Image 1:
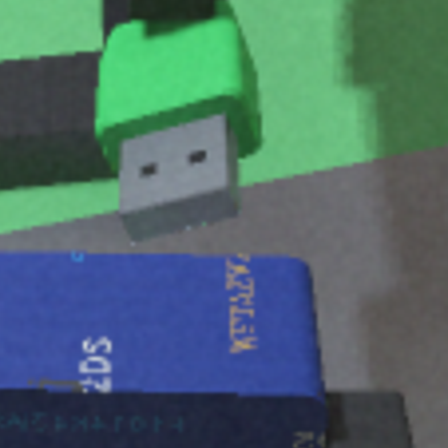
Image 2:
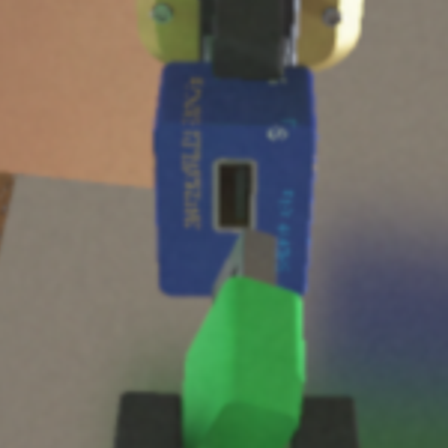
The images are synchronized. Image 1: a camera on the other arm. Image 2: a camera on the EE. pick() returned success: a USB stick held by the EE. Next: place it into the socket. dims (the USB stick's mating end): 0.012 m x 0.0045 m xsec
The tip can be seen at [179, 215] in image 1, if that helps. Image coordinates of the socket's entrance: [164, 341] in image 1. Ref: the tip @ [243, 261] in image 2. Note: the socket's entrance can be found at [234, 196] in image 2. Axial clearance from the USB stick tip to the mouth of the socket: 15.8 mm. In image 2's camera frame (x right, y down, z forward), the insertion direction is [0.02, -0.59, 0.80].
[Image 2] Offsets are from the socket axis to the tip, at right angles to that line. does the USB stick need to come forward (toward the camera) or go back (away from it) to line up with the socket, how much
back, 2 mm
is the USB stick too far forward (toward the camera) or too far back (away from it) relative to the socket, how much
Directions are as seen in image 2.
too far forward, 2 mm
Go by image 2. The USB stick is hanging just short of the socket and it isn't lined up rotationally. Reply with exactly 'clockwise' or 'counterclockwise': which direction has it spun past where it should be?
clockwise
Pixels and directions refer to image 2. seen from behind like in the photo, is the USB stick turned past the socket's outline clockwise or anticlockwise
clockwise
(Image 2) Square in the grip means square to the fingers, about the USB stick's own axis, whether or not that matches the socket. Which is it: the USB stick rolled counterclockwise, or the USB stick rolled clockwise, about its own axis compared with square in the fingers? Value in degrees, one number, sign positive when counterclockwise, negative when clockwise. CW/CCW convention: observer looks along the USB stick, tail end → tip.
-21
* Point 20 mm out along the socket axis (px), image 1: [165, 198]
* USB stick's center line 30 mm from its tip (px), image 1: [178, 45]
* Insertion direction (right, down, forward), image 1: [-0.03, 0.60, -0.80]
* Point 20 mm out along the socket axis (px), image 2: [231, 291]
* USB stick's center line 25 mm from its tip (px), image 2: [240, 408]
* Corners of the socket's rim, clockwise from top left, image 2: [218, 162], [252, 163], [250, 229], [217, 228]
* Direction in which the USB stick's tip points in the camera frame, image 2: [0.02, -0.59, 0.80]
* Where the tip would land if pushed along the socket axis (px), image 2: [245, 188]
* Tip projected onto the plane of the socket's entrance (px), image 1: [181, 330]
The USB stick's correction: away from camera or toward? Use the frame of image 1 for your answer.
Away from the camera.
